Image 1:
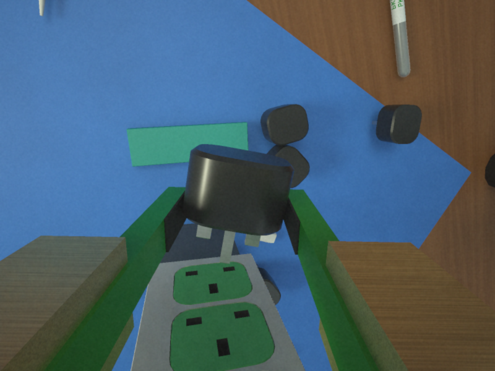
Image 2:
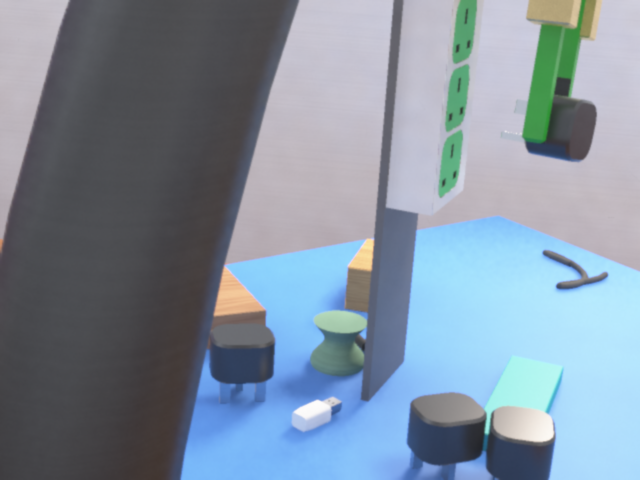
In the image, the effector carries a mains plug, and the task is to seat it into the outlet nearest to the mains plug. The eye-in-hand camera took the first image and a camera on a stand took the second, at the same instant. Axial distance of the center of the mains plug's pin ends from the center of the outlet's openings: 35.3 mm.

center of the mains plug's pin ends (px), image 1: (226, 250)
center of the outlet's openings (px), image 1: (220, 333)
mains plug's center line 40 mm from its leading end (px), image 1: (243, 157)
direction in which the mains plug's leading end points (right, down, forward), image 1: [-0.18, 0.96, 0.23]
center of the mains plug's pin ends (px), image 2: (513, 119)
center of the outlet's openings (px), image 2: (457, 97)
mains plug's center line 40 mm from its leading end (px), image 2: (581, 131)
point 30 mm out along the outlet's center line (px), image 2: (508, 105)
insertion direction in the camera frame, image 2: [-0.91, -0.18, 0.37]
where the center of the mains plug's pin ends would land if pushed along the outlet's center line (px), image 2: (454, 110)
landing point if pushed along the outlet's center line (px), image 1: (227, 320)

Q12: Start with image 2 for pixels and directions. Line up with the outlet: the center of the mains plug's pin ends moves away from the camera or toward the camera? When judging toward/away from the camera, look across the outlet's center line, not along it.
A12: away

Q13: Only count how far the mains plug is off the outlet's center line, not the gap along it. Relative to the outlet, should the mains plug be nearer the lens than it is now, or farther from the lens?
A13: Farther

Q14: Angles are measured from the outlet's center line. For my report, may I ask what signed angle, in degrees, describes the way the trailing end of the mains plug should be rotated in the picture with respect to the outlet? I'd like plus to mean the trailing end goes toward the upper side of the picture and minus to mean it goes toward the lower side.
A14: +2°

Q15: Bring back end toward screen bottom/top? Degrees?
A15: Toward screen top, 2°

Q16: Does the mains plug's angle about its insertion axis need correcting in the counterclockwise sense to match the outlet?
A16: Yes.

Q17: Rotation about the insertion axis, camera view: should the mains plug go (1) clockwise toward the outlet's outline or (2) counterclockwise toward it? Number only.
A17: 2

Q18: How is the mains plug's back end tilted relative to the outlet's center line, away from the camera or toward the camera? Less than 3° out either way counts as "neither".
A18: toward

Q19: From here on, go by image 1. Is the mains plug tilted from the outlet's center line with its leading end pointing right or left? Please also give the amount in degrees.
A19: left, 10°
